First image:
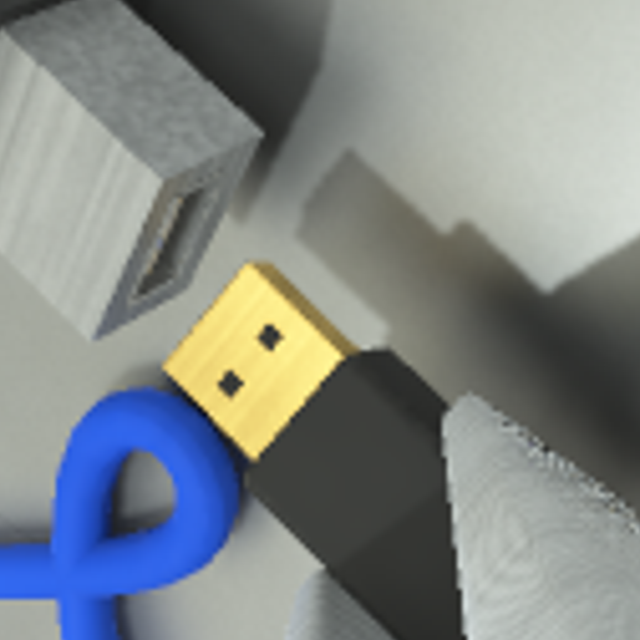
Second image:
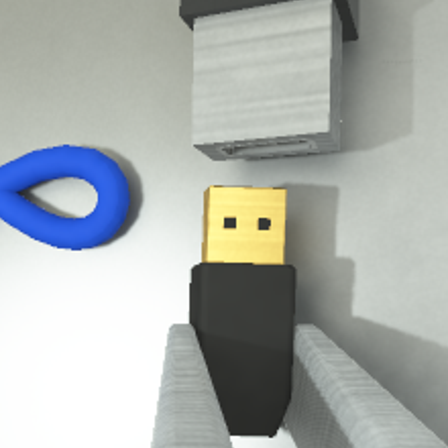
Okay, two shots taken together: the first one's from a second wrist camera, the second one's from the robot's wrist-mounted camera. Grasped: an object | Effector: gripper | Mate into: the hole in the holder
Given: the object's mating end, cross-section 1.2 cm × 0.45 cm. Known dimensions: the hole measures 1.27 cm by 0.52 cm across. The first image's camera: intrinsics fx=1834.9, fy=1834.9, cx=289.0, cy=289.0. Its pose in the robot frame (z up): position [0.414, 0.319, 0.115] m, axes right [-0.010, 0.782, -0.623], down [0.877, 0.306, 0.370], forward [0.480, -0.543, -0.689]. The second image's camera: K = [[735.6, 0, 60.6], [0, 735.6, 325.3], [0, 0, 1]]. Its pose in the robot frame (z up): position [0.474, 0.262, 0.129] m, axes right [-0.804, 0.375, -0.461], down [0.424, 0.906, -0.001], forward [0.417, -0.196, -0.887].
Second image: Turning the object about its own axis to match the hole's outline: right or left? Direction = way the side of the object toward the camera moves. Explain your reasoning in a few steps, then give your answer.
Across its tip, its midline runs from [206, 187] to [283, 190]
Matched to the hole, that would run from [207, 190] to [284, 187]
So it's rolled about 28° right
Answer: left
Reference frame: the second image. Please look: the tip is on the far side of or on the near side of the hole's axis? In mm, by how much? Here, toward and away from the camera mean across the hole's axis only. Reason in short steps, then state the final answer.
The second image: tip at [244, 188], hole at [266, 147]
The first image: tip at [214, 312], hole at [175, 239]
Let g be the gap along the axis, d the offset away from the second image's camera, and s the offset to the right in the second image
s ≈ -3.2 mm
In the second image it looks 6.1 mm out along the axis: 0.97 g + 0.22 d = 6.1
In the first image it looks 2.2 mm across the axis (down is positive): -0.54 d - 0.84 s = 2.2
Solving: g = 6.1 mm, d = 0.9 mm
Answer: 0.9 mm to the far side
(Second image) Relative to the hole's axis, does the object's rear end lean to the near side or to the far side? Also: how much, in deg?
0 deg
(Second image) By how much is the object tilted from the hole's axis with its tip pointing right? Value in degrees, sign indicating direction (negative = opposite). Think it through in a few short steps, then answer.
Tip at [244, 188]
30 mm back along its center line: [237, 379]
If it were straight, that would be at [241, 380]
The difference has a component of 4.0 px left
At about 6.55 px/mm, that's 4.0 / 6.55 = 0.6 mm
Its rear end leans asin(0.6 / 30) = 1° that way, so its tip points right
Answer: 1
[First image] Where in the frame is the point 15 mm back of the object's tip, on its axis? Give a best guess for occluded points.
[338, 436]
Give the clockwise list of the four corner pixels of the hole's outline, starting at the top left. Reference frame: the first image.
[178, 197], [221, 176], [173, 278], [131, 300]
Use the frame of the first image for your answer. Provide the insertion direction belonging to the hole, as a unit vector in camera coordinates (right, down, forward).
[-0.70, -0.66, 0.28]
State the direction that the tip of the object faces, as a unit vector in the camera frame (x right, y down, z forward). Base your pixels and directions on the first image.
[-0.69, -0.67, 0.26]
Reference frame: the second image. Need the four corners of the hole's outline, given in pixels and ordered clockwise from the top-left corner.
[221, 148], [306, 139], [312, 147], [229, 155]
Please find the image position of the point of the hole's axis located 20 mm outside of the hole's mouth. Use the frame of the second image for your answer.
[264, 277]
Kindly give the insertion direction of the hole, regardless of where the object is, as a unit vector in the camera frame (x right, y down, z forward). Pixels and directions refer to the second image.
[0.02, -1.00, -0.01]
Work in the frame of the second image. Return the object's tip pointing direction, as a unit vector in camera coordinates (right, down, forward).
[0.03, -1.00, -0.02]
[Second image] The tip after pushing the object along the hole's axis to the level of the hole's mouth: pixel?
[245, 150]
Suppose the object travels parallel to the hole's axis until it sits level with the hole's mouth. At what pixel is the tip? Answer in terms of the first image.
[165, 264]
